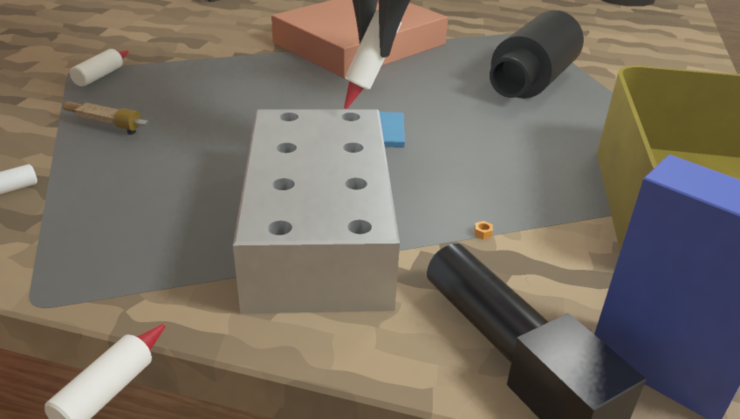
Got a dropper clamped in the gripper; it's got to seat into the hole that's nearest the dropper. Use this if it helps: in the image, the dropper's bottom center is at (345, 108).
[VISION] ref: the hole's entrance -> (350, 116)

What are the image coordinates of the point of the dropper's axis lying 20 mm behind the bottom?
(360, 77)
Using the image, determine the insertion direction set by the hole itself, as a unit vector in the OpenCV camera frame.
[-0.03, 0.82, 0.58]
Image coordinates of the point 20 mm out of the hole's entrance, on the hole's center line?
(351, 85)
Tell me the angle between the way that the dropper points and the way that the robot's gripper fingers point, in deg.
29
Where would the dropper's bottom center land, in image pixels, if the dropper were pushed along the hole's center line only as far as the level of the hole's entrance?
(345, 118)
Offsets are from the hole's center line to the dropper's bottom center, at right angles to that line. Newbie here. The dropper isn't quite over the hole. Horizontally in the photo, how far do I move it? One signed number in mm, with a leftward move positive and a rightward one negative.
-3 mm
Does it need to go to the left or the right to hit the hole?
right
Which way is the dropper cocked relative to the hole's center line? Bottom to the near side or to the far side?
near side
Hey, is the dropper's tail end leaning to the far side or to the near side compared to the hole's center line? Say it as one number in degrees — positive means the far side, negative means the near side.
+22
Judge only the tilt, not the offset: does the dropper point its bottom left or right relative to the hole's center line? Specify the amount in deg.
25 degrees left
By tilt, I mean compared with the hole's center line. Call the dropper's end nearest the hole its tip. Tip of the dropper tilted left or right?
Left
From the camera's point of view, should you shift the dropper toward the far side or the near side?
The far side
